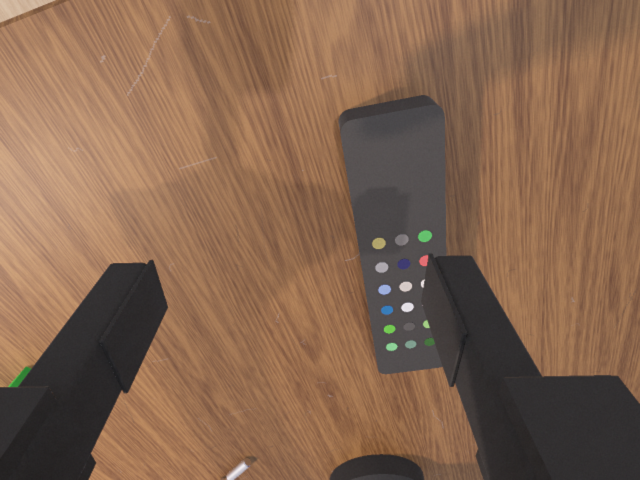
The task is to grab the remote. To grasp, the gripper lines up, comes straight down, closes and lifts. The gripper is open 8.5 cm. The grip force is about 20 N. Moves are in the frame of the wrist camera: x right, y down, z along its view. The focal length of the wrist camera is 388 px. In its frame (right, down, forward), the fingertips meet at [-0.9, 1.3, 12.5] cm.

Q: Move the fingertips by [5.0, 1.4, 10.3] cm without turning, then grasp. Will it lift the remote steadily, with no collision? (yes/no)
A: yes

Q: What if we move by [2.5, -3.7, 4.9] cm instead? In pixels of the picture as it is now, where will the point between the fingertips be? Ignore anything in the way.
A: [355, 186]
